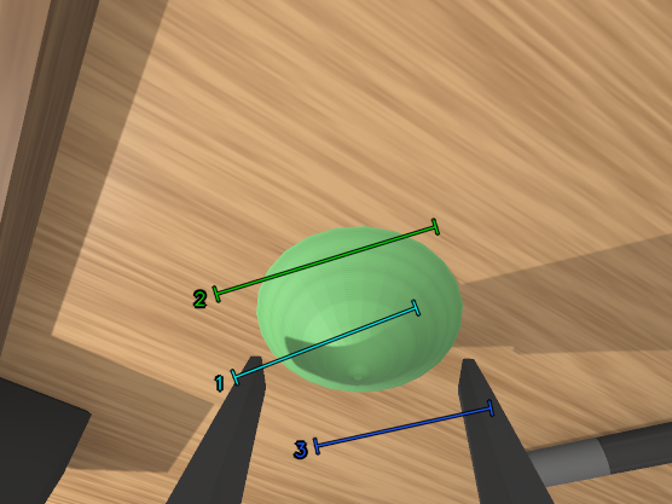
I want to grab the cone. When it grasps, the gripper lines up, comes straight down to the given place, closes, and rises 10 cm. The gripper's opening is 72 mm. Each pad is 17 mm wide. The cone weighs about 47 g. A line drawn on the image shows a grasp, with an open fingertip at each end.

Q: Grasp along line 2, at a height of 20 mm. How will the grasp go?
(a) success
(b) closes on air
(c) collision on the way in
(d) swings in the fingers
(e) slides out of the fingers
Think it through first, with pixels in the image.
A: Open fingertips: [216, 294] and [435, 226]
Way in: clear.
Between the pads: nothing. They close 12 mm short of it.
Answer: b
